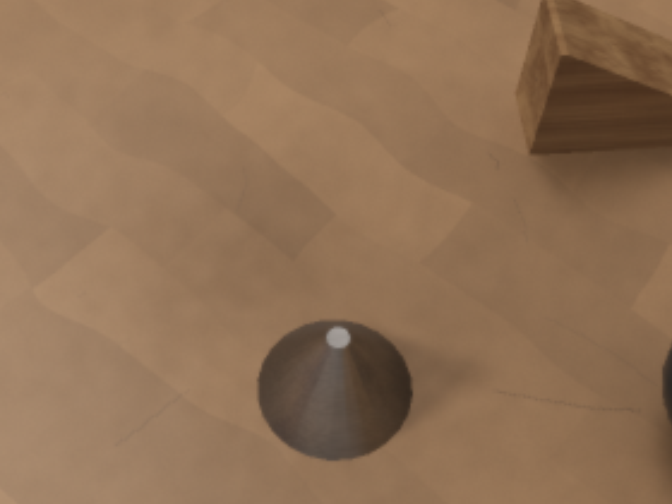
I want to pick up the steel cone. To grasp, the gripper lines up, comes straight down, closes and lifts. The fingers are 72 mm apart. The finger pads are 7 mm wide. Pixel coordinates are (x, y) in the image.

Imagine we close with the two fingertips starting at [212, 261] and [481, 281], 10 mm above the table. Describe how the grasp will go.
The fingers miss it, and close on air.
